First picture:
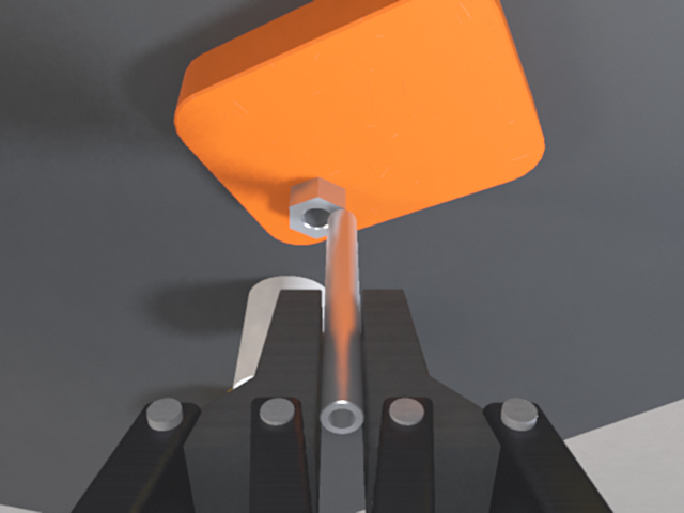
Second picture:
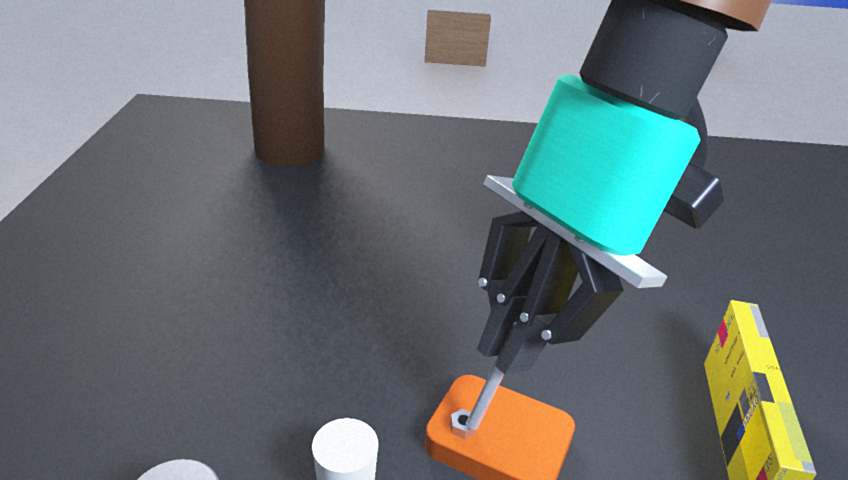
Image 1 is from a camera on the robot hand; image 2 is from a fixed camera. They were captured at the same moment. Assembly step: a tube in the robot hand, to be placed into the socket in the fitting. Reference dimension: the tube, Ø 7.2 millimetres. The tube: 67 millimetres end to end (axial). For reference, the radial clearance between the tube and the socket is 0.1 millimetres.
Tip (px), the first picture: (341, 222)
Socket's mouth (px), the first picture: (317, 218)
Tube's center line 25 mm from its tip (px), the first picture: (341, 276)
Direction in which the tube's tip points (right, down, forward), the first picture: [0.00, -0.51, 0.86]
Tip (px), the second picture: (472, 425)
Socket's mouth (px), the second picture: (464, 419)
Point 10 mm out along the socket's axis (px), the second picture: (465, 407)
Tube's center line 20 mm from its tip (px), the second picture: (485, 396)
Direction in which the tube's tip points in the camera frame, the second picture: [-0.35, 0.87, 0.35]
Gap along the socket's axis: 1.5 mm
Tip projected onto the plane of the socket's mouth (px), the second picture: (471, 426)
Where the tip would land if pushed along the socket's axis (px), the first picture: (342, 217)

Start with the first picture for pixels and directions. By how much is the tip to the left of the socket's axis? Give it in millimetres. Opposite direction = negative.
-6.2

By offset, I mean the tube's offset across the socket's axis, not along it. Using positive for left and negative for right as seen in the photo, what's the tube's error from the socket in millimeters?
-6.2 mm

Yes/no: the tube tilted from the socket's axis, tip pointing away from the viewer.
Yes

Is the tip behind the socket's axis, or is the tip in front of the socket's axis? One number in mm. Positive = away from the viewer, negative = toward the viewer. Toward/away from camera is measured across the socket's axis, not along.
-0.6

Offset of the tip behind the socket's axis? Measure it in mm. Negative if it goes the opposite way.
-0.6

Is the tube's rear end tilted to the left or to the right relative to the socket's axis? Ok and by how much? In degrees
0 degrees
